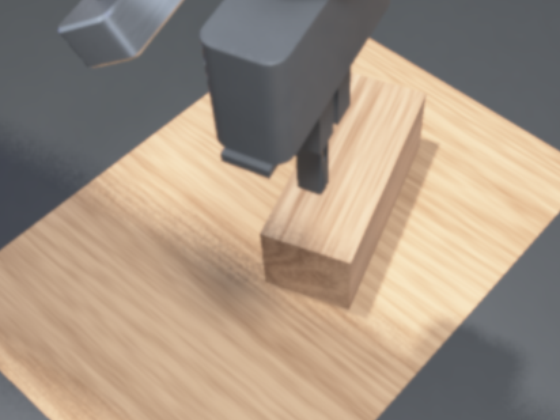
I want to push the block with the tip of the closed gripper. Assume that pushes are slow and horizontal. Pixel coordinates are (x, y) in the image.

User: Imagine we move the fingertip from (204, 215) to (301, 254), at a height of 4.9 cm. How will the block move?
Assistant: It slides, and turns counterclockwise by about 15° (seen from above).

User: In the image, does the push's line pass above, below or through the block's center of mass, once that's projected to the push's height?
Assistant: Below it

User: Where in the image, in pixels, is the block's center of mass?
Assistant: (347, 185)
